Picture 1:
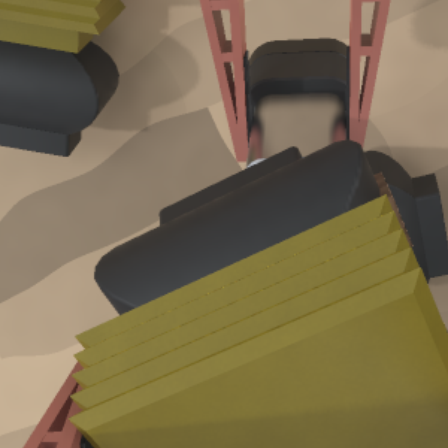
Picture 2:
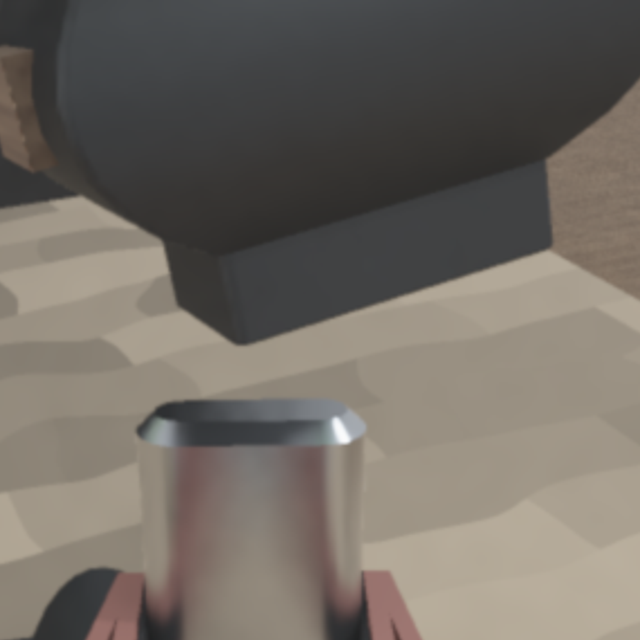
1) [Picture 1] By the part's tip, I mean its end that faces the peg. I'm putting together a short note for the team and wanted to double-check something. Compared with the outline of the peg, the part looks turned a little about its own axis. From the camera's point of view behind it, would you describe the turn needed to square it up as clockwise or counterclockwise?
Clockwise
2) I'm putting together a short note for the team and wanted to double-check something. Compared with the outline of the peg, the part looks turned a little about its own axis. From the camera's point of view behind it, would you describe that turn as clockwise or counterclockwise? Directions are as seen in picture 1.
Counterclockwise
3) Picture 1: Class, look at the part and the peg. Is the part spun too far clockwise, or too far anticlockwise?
anticlockwise
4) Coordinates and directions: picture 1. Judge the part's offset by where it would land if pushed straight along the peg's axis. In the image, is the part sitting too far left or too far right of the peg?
Left
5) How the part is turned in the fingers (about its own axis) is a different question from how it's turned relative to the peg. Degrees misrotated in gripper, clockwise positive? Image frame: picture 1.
-21°
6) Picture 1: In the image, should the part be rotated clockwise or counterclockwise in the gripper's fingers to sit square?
clockwise
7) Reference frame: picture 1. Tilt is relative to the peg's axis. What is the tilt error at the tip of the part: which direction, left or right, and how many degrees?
Left, 10°
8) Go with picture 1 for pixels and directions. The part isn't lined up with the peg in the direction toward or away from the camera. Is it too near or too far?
Too far
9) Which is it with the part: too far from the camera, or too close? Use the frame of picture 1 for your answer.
Too far from the camera, 0.8 mm.
